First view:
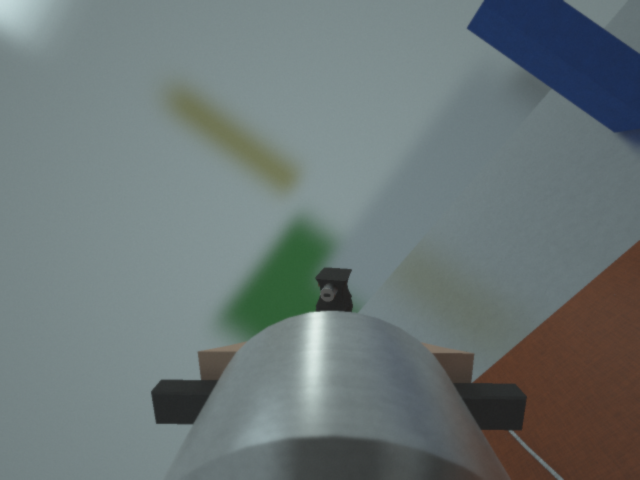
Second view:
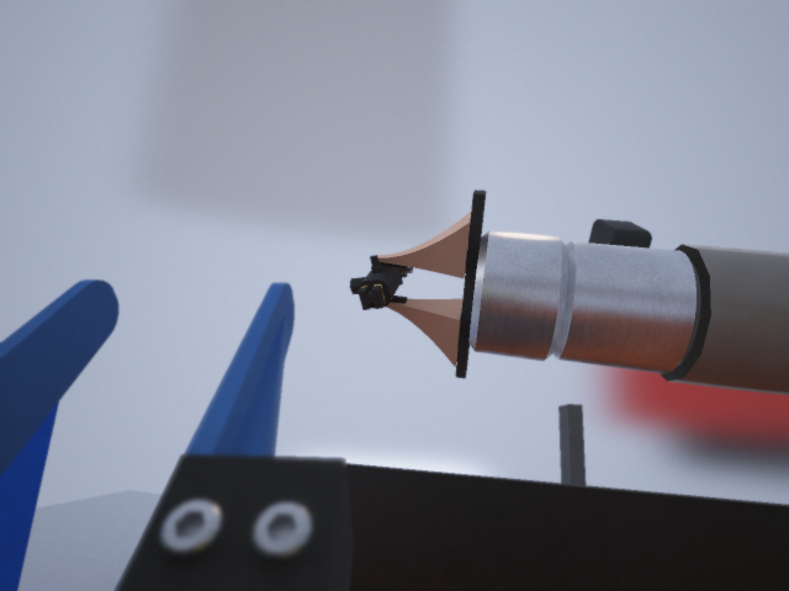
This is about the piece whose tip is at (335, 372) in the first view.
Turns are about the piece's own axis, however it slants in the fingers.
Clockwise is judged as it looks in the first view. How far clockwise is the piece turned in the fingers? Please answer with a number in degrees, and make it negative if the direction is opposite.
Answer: 13
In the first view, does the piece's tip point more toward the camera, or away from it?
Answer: Away
